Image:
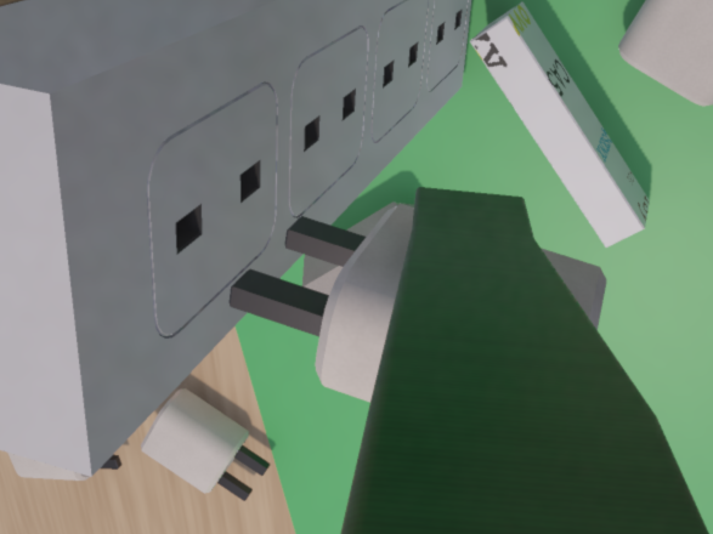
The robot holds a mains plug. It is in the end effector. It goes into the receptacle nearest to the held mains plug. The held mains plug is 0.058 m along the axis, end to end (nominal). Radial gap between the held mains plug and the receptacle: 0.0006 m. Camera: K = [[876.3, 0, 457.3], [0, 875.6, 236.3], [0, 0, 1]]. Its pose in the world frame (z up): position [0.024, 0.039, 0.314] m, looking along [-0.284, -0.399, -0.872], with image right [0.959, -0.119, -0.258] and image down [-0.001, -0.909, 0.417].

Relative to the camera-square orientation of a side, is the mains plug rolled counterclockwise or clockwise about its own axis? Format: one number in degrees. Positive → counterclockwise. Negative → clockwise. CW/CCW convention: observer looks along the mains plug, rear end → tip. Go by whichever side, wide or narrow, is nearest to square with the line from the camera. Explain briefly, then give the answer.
Across its tip, its midline runs from (264, 266) to (267, 247)
Square to the camera, that would run from (262, 267) to (269, 246)
So it's rolled about 34° counterclockwise
Answer: 34
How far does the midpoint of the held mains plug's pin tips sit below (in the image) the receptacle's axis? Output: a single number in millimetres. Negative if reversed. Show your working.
Tip at (266, 257), receptacle at (221, 203)
Gap along the axis ≈ 10.1 mm
Pushed straight in, it lands at (213, 244)
Its miss has a component of 42.2 px toward the bottom of the picture
Scale that way ≈ 5.63 px/mm
Offset = 42.2 / 5.63 = 7.5 mm
Answer: 7.5
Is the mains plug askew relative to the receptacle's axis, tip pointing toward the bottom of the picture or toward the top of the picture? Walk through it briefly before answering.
Tip at (266, 257)
20 mm back along its center line: (372, 292)
If it were straight, that would be at (373, 282)
The difference has a component of 10.5 px toward the bottom of the picture
At about 5.81 px/mm, that's 10.5 / 5.81 = 1.8 mm
Its rear end leans asin(1.8 / 20) = 5° that way, so its tip points toward the top of the picture
Answer: Up
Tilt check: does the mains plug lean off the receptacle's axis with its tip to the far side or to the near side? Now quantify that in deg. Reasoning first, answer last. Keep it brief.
Tip at (266, 257)
20 mm back along its center line: (372, 292)
If it were straight, that would be at (373, 282)
The difference has a component of 2.3 px to the far side
At about 1.54 px/mm, that's 2.3 / 1.54 = 1.5 mm
Its rear end leans asin(1.5 / 20) = 4° that way, so its tip points to the near side
Answer: Near side, 4°
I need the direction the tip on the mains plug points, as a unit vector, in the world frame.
[-0.94, 0.34, 0.02]
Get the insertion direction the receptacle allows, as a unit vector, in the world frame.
[-0.97, 0.23, 0.00]
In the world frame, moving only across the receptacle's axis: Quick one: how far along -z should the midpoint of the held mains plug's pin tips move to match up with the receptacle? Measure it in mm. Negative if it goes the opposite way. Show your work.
Move toward the bottom of the picture ≈ -7.5 mm, along [-0.20, -0.84, 0.50]
Move to the far side ≈ -0.7 mm, along [-0.12, -0.49, -0.86]
z: -7.5 × 0.5 + -0.7 × -0.86 = -3.1 mm
Answer: 3.1
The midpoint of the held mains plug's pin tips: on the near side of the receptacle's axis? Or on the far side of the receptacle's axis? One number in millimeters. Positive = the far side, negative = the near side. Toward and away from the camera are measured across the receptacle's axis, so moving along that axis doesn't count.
0.7
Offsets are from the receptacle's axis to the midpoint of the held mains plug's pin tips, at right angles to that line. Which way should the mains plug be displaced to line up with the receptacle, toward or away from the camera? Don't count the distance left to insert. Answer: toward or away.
toward
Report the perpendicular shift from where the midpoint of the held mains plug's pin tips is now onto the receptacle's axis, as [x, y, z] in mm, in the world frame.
[1.6, 6.7, -3.1]
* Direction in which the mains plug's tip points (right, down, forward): [-0.95, -0.30, 0.11]
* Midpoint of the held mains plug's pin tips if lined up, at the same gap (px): (274, 215)
